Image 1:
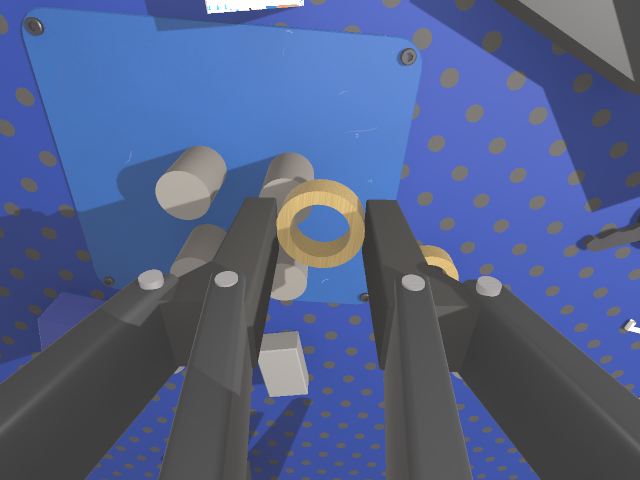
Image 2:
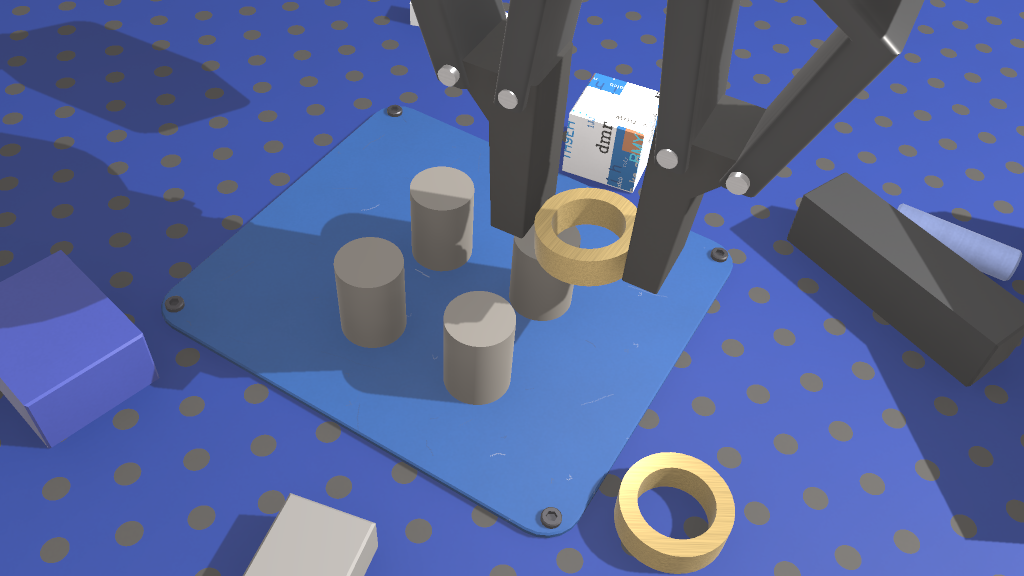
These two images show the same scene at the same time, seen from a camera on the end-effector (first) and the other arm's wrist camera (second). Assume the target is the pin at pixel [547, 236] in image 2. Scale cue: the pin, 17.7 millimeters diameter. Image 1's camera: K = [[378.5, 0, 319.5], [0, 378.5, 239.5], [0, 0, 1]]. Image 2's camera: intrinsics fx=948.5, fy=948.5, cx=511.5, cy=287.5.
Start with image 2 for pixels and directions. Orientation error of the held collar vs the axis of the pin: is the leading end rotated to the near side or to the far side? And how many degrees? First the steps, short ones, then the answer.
If it were straight, the held collar would be seen about 44° from end-on
It's seen about 46° from end-on
Its rear end leans 46 - 44 = 2° to the far side, so its leading end points to the near side
=> 2° to the near side
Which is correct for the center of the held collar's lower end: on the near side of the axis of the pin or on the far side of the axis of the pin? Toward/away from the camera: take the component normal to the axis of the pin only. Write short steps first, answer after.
Image 2: leading end at (587, 248), pin at (547, 236)
Image 1: leading end at (322, 217), pin at (285, 203)
Let g be the gap along the axis, d the offset away from image 2's camera, and s the offset to the right in image 2
s ≈ 10.8 mm
In image 2 it looks -1.8 mm out along the axis: 0.7 g + 0.71 d - 0.02 s = -1.8
In image 1 it looks 2.1 mm out along the axis: 0.46 g - 0.76 d - 0.46 s = 2.1
Solving: g = 4.4 mm, d = -6.6 mm
=> Near side
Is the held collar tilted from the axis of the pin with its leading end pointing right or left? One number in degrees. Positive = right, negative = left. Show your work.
Leading end at (587, 248)
10 mm back along its center line: (588, 219)
If it were straight, that would be at (592, 221)
The difference has a component of 3.5 px left
At about 4.05 px/mm, that's 3.5 / 4.05 = 0.9 mm
Its rear end leans asin(0.9 / 10) = 5° that way, so its leading end points right
=> 5
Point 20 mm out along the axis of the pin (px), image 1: (279, 235)
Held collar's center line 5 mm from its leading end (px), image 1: (321, 225)
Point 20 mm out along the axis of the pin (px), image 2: (554, 180)
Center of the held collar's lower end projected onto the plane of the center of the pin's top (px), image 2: (585, 260)
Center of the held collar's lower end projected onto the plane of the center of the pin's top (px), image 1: (322, 211)
